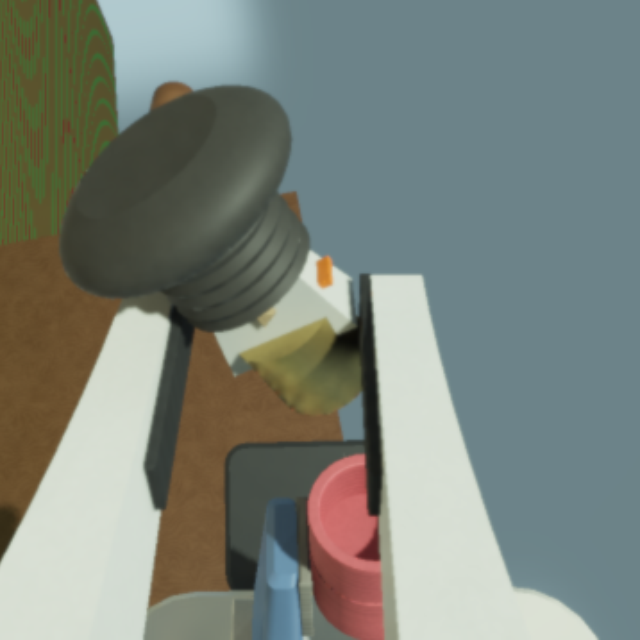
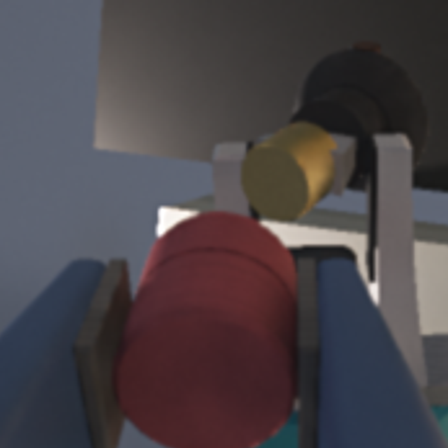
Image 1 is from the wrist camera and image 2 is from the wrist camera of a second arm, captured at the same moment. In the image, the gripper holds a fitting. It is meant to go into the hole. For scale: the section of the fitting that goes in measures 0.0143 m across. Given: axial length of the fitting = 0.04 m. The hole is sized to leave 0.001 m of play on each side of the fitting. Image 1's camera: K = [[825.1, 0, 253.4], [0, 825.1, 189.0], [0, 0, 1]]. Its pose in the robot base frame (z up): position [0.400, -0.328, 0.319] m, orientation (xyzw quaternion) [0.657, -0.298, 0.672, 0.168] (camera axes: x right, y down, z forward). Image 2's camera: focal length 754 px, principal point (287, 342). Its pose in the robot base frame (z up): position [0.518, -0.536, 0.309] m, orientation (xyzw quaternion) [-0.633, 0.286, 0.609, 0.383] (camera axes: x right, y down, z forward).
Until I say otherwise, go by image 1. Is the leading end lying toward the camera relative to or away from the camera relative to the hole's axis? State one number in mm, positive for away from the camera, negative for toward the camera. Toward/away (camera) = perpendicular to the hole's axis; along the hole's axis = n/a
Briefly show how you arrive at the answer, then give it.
Leading end at (329, 369), hole at (371, 509)
Gap along the axis ≈ 35.3 mm
Pushed straight in, it lands at (330, 515)
Its miss has a component of 8.4 px toward the camera
Scale that way ≈ 5.92 px/mm
Offset = 8.4 / 5.92 = 1.4 mm
Answer: -1.4
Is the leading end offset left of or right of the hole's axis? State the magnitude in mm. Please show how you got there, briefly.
Leading end at (329, 369), hole at (371, 509)
Gap along the axis ≈ 35.3 mm
Pushed straight in, it lands at (330, 515)
Its miss has a component of 40.7 px left
Scale that way ≈ 6.44 px/mm
Offset = 40.7 / 6.44 = 6.3 mm
Answer: Left, 6.3 mm
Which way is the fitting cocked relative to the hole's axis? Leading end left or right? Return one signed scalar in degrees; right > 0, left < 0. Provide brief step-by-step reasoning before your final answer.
Leading end at (329, 369)
30 mm back along its center line: (198, 215)
If it were straight, that would be at (328, 189)
The difference has a component of 131.4 px left
At about 9.07 px/mm, that's 131.4 / 9.07 = 14.5 mm
Its back end leans asin(14.5 / 30) = 29° that way, so its leading end points right
Answer: 29
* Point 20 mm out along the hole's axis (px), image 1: (375, 433)
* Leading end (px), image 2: (274, 185)
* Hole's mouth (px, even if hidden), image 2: (221, 280)
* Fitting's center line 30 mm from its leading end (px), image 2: (348, 131)
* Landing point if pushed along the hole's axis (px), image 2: (270, 285)
